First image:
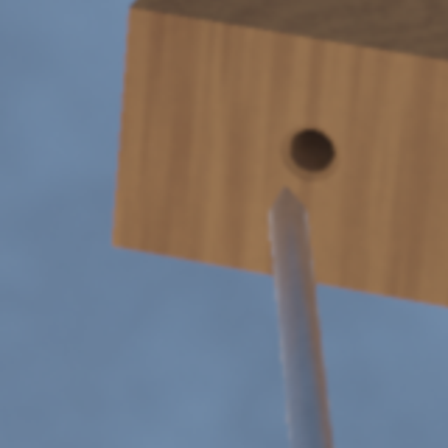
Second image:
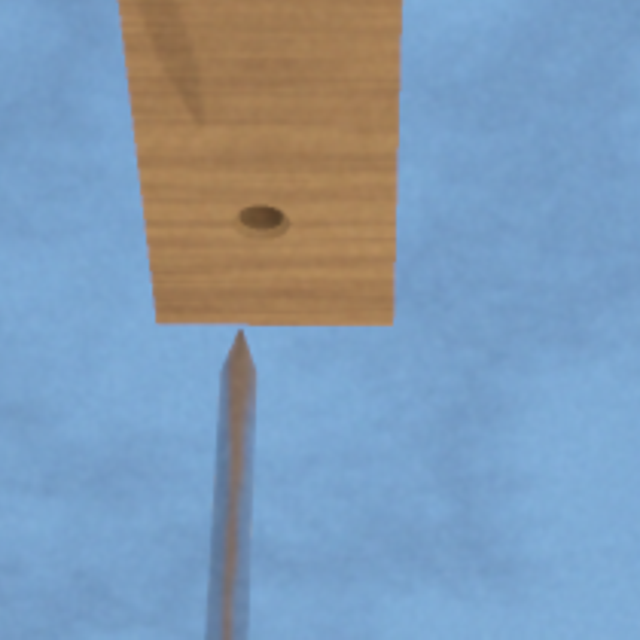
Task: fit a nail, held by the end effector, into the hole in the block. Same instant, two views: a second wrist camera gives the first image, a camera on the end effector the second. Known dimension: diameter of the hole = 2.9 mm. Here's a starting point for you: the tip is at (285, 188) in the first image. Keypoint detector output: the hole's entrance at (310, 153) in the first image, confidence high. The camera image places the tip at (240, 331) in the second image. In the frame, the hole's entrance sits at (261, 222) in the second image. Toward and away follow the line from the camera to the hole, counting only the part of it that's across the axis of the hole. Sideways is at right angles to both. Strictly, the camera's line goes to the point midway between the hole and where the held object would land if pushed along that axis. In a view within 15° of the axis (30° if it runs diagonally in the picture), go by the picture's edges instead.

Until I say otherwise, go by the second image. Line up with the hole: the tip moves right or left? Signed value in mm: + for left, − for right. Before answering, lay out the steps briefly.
Tip at (240, 331), hole at (261, 222)
Gap along the axis ≈ 7.3 mm
Pushed straight in, it lands at (246, 222)
Its miss has a component of 14.7 px left
Scale that way ≈ 15.38 px/mm
Offset = 14.7 / 15.38 = 1.0 mm
Final answer: -1.0

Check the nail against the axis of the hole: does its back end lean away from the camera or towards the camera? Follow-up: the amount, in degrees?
Towards, 16°

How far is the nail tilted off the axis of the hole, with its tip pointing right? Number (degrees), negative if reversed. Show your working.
Tip at (240, 331)
10 mm back along its center line: (234, 469)
If it were straight, that would be at (231, 500)
The difference has a component of 1.3 px right
At about 17.72 px/mm, that's 1.3 / 17.72 = 0.1 mm
Its back end leans asin(0.1 / 10) = 1° that way, so its tip points left
Final answer: -1

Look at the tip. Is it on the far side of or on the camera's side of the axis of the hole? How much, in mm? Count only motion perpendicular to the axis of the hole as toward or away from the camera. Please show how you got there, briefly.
The second image: tip at (240, 331), hole at (261, 222)
The first image: tip at (285, 188), hole at (310, 153)
Let g be the gap along the axis, d the offset away from the second image's camera, and s the offset to the right in the second image
s ≈ -1.0 mm
In the second image it looks 6.2 mm out along the axis: 0.84 g + 0.54 d = 6.2
In the first image it looks -0.3 mm across the axis (right is positive): -0.96 d + 0.3 s = -0.3
Solving: g = 7.4 mm, d = 0.0 mm
Final answer: 0.0 mm
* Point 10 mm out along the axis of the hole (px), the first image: (273, 221)
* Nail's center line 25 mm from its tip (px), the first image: (309, 418)
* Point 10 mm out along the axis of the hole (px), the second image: (254, 373)
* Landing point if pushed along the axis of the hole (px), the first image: (312, 139)

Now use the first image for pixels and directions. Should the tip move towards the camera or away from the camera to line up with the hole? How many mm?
Away, 0.9 mm

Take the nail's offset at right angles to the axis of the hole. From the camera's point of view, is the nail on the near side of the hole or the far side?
The near side.
